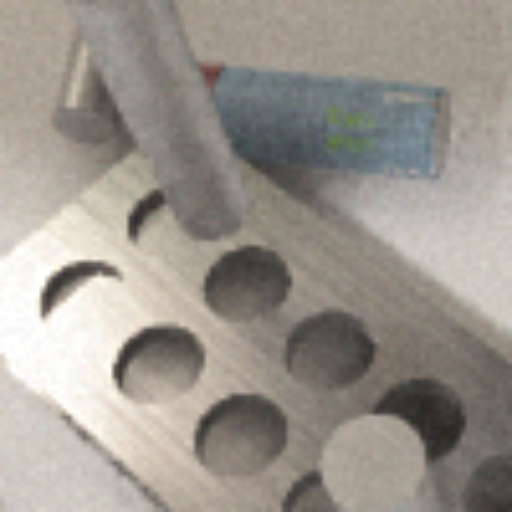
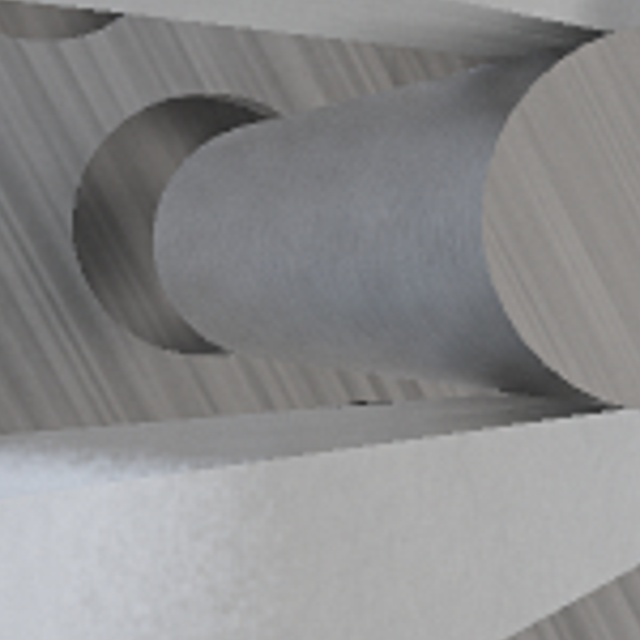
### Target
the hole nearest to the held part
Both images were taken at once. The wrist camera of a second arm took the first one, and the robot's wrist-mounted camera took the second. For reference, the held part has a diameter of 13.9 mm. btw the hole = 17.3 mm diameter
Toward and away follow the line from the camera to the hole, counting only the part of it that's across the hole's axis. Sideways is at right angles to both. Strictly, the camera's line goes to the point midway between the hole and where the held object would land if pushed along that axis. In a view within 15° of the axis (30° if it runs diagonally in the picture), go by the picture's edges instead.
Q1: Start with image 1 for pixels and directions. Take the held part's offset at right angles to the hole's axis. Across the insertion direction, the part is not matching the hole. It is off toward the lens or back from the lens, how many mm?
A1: Back from the lens, 1.2 mm.
